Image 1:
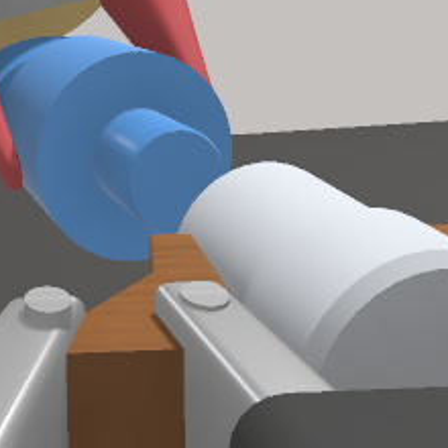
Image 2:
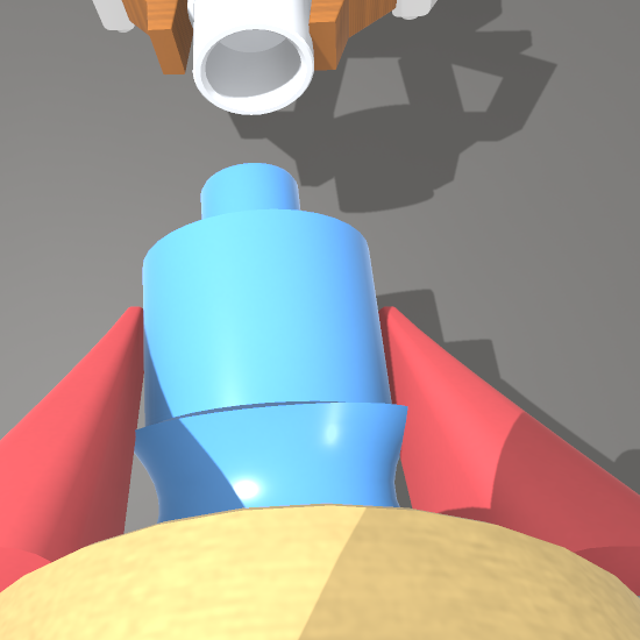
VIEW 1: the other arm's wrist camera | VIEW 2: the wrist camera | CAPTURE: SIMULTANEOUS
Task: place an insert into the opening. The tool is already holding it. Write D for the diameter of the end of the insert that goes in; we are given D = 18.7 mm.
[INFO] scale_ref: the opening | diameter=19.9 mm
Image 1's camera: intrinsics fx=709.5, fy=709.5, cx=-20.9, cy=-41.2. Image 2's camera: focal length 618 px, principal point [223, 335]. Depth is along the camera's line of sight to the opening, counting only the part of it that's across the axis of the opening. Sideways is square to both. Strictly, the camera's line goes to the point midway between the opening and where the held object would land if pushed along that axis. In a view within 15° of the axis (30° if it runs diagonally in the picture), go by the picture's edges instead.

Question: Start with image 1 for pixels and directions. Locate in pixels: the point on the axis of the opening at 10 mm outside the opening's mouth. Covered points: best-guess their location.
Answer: [222, 221]

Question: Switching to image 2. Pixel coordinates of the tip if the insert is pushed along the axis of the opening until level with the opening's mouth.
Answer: [246, 78]

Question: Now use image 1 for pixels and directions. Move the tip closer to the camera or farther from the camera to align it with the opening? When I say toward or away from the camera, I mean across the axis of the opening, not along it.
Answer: closer

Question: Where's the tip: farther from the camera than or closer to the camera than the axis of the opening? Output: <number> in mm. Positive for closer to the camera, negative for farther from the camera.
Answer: -1.8

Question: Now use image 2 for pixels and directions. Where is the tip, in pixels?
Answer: [249, 190]

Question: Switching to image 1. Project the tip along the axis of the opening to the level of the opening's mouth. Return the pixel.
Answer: [270, 259]

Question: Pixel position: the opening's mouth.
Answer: [259, 253]

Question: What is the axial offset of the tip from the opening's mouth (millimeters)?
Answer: 28.0

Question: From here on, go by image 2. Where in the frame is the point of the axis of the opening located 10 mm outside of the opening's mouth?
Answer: [254, 111]

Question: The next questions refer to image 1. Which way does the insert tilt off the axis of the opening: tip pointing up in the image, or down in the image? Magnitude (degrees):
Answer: 4° up

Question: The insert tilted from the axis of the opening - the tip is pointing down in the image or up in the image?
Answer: up

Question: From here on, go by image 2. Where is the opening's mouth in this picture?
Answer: [253, 73]

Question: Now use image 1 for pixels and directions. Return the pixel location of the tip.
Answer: [178, 181]

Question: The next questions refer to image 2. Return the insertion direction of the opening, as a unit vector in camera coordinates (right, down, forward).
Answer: [0.00, -0.93, 0.38]

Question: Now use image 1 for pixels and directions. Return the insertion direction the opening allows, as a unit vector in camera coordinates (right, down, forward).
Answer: [0.16, 0.06, -0.98]

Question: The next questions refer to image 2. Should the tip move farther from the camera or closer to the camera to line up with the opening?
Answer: closer

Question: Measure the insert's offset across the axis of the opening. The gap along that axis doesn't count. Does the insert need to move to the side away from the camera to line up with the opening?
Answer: No
